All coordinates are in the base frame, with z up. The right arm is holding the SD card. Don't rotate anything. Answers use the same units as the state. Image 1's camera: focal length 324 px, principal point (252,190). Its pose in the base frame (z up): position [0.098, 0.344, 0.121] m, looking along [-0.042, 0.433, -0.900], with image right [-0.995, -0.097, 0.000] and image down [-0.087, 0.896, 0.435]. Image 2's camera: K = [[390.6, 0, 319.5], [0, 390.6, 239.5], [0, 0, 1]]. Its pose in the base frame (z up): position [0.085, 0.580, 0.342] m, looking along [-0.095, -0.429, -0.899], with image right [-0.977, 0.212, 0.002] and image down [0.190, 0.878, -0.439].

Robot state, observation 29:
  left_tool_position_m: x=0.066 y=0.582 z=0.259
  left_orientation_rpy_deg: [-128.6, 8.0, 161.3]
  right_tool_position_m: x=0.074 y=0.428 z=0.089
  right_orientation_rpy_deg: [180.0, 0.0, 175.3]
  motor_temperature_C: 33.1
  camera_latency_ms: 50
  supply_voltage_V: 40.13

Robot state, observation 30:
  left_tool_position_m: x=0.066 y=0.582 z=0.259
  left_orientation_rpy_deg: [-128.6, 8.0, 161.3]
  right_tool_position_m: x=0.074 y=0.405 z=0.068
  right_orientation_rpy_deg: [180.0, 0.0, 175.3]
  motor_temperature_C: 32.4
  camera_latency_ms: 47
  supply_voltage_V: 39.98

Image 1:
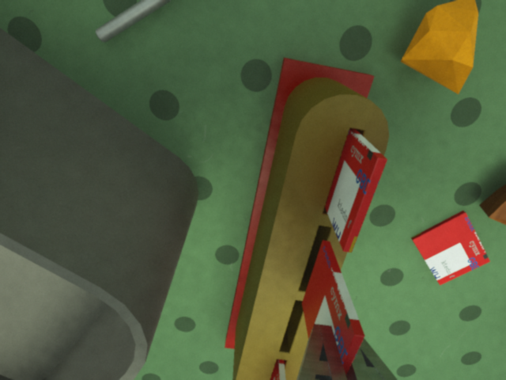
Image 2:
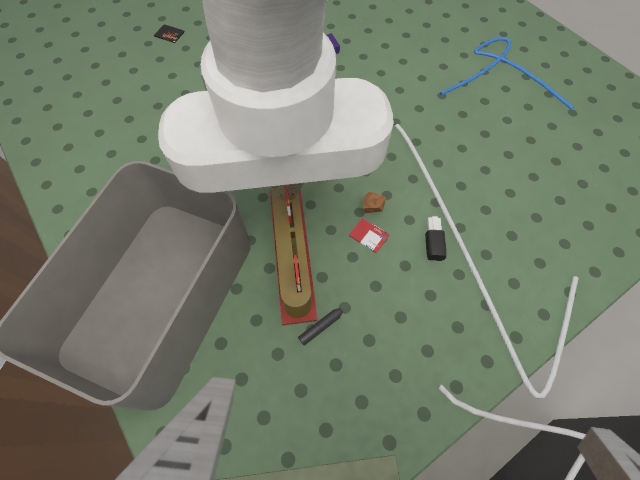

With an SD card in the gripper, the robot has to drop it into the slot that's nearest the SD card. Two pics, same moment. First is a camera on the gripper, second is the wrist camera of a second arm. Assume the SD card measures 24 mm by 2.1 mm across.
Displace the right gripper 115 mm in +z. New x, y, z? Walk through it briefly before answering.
Now at x=0.074 y=0.405 z=0.068
Move by x=0.000 y=0.000 z=0.115
x: 0.074 + 0.000 = 0.074
y: 0.405 + 0.000 = 0.405
z: 0.068 + 0.115 = 0.183
=> x=0.074 y=0.405 z=0.183

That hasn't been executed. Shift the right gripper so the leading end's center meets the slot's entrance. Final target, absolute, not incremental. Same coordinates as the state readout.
x=0.073 y=0.405 z=0.062

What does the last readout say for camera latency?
47 ms
